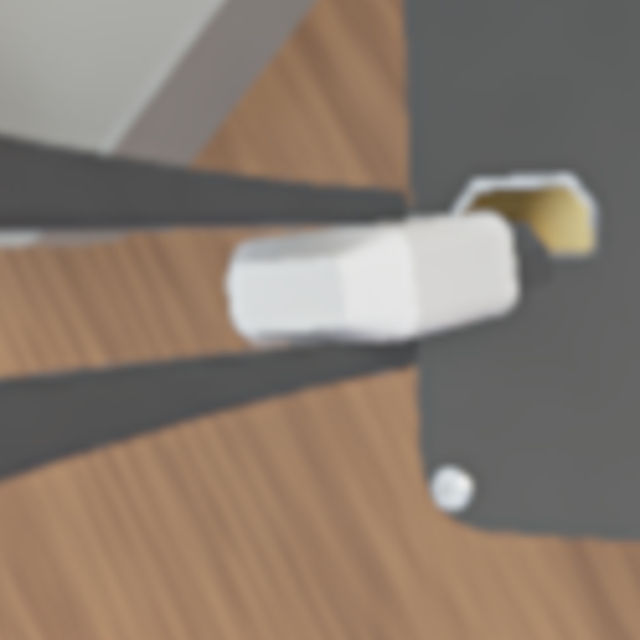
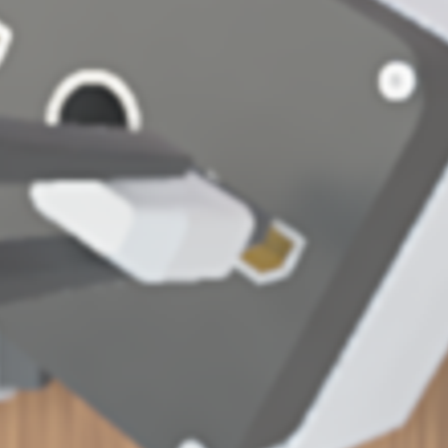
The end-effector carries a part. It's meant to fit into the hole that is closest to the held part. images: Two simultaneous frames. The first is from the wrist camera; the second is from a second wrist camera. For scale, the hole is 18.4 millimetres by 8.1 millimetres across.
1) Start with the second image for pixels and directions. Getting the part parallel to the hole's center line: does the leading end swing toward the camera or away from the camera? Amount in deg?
toward, 3°
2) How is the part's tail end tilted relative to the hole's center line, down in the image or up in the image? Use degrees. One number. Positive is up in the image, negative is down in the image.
3
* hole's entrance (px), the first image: (523, 218)
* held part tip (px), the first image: (486, 256)
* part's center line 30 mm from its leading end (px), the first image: (335, 286)
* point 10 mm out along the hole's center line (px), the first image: (480, 219)
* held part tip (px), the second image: (219, 210)
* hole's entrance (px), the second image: (241, 232)
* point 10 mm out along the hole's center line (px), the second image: (209, 236)
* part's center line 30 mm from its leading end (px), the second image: (116, 207)
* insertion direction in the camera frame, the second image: [0.51, -0.04, 0.86]
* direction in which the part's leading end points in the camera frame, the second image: [0.46, 0.02, 0.89]
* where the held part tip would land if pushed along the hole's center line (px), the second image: (251, 207)
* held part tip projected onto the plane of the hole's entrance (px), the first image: (528, 254)
